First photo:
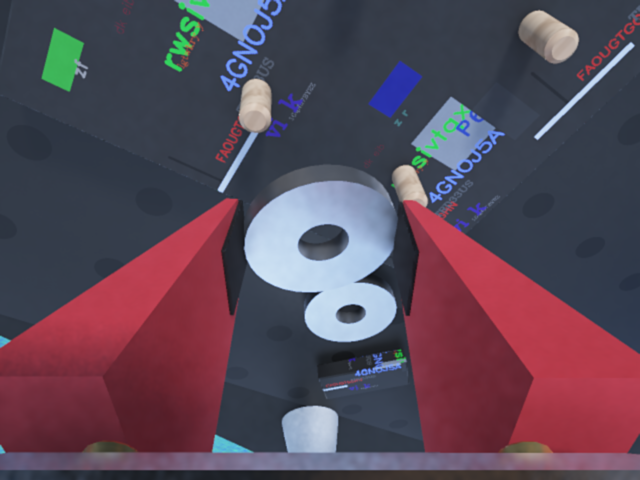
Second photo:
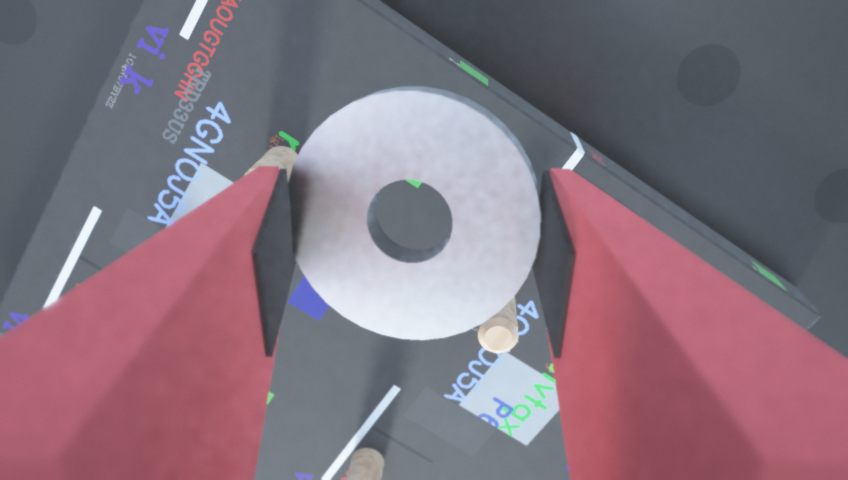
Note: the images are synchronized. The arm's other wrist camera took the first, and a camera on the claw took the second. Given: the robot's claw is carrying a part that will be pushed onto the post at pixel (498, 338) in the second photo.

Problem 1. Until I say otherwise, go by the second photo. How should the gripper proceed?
Tilt the part's tail end 5.1° to the right and 3.9° away from the viewer, pivoting on its leading end. Shift the part 14 mm to the right and 24 mm away from the viewer. Then guide it straight on.
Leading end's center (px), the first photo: (319, 225)
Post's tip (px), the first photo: (254, 120)
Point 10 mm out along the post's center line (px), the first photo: (253, 144)
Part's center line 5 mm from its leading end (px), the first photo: (322, 240)
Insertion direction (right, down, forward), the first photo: [-0.09, -0.67, 0.74]
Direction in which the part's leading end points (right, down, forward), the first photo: [-0.17, -0.71, 0.68]
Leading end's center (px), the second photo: (416, 210)
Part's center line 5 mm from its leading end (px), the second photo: (410, 220)
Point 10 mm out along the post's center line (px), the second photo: (499, 370)
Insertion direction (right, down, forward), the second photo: [0.07, -0.38, 0.92]
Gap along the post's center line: 6 mm
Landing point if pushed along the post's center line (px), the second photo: (420, 196)
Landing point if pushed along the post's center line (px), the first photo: (317, 209)

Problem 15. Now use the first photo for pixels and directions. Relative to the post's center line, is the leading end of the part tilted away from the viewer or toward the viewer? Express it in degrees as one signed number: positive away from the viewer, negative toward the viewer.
-4.0

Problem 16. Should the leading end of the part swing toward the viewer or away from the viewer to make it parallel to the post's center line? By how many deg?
Away, 4.0°

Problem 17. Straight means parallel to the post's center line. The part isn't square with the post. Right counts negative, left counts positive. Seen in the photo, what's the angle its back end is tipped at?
-5.0°

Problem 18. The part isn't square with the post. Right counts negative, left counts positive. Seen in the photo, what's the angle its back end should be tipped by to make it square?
5.0°
